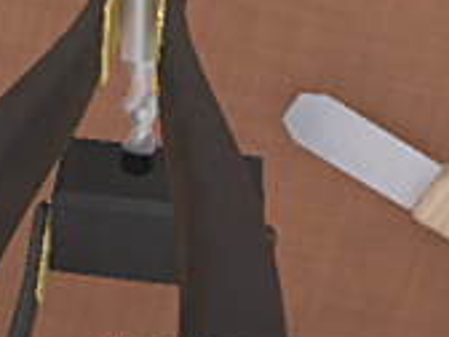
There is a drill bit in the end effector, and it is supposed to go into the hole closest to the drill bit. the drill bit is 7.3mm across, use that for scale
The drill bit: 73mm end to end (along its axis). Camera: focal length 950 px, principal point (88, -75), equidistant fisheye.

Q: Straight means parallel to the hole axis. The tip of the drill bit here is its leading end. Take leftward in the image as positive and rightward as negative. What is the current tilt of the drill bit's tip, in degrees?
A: -2.3°
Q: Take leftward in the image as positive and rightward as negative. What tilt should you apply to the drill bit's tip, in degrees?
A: 2.3°
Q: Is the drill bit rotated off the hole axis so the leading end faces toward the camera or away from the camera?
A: Away
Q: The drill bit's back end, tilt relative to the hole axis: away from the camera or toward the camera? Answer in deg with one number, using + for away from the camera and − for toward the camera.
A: -20.3
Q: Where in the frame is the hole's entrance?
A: (136, 163)
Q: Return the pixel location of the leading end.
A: (138, 147)
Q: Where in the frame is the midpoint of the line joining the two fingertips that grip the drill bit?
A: (141, 3)
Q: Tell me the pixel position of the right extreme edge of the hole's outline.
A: (154, 165)
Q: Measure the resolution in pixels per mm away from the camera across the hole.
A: 3.1
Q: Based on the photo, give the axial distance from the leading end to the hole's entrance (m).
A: 0.0046 m
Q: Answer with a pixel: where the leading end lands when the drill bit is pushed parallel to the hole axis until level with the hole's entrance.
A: (136, 161)
